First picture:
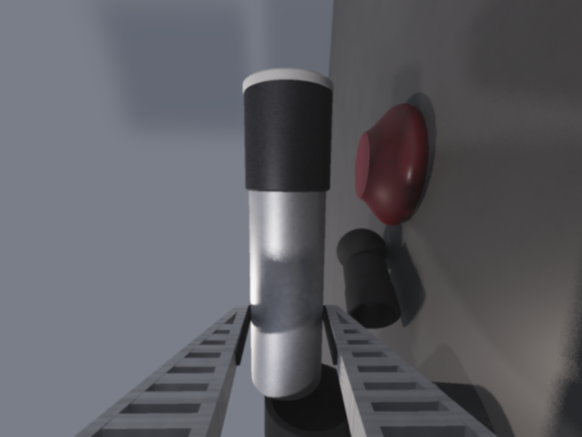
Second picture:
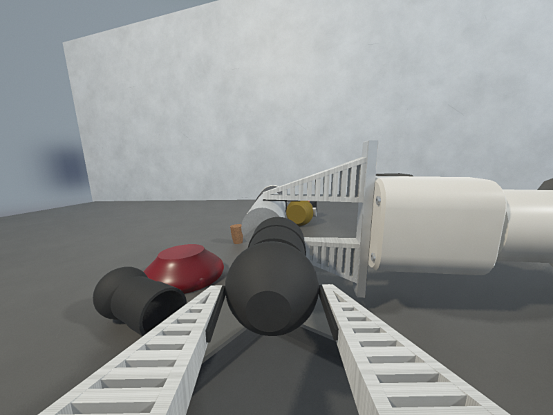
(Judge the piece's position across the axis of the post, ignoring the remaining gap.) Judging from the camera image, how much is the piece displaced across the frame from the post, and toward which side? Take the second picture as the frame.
11 mm toward the right
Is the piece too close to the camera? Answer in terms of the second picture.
No.
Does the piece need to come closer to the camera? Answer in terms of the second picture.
Yes.
